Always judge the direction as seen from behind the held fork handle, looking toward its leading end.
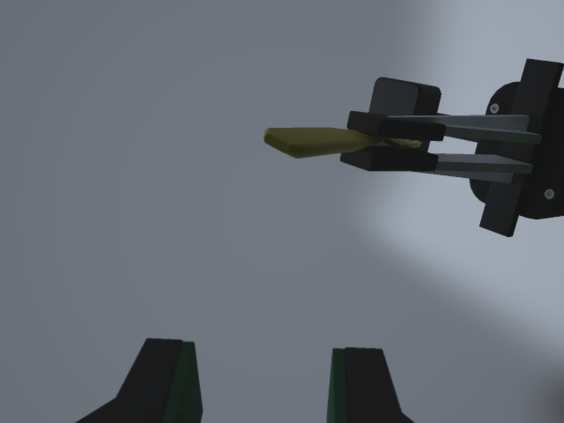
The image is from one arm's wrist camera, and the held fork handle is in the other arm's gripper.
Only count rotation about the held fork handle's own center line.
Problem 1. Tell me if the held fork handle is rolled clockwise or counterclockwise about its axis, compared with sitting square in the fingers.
counterclockwise
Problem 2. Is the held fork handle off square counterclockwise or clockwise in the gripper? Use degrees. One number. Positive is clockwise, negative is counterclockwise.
-12.7
